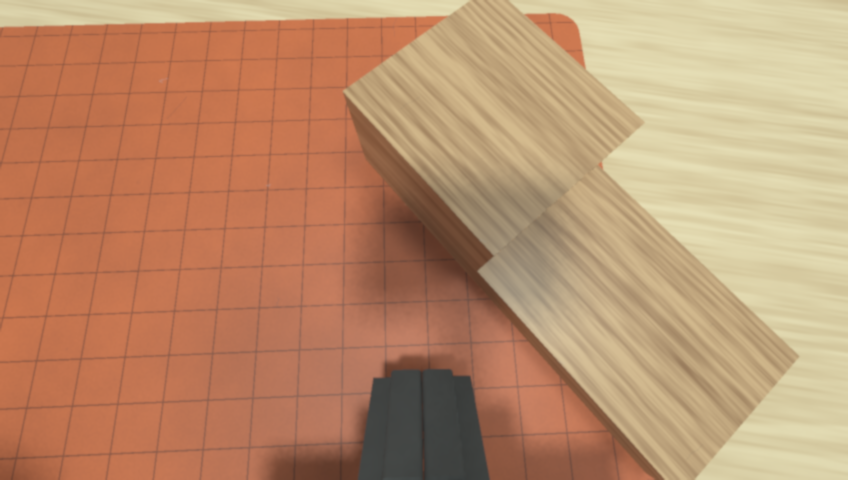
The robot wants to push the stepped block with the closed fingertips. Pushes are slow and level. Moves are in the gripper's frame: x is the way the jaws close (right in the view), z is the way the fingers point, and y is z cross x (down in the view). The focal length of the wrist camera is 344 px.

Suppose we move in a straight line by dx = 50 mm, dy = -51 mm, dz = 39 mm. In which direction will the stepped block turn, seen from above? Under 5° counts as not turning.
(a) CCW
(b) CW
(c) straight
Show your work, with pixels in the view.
The push goes from [422, 390] to [554, 200].
In the view, it goes mostly up.
The center of mass is at [527, 200]. Projected to the push's height, it's at [521, 207].
The push's line passes right of the center of mass.
Pushing up, right of the center of mass, turns it counterclockwise.
Answer: a

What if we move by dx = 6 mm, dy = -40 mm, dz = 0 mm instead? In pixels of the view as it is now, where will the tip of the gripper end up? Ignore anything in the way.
[443, 282]
